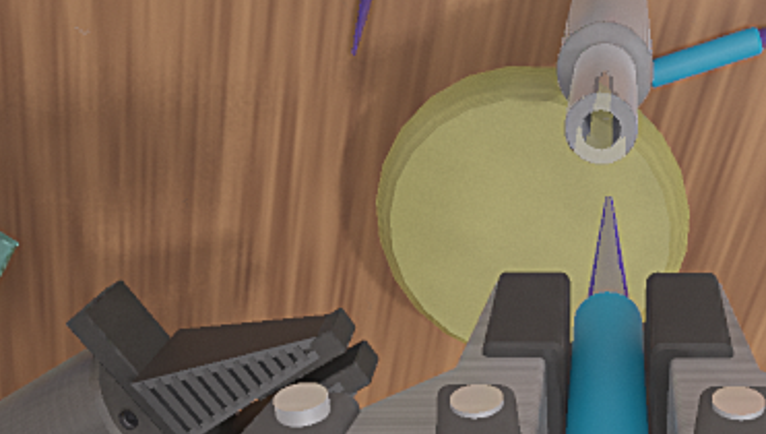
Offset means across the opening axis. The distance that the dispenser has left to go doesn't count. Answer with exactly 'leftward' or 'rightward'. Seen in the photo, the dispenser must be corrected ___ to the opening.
leftward

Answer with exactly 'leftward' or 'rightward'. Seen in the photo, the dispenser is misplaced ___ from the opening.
rightward

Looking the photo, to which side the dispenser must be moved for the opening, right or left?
Left

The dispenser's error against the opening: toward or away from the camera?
Toward

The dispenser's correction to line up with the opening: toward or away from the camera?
Away

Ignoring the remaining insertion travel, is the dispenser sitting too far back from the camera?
No.
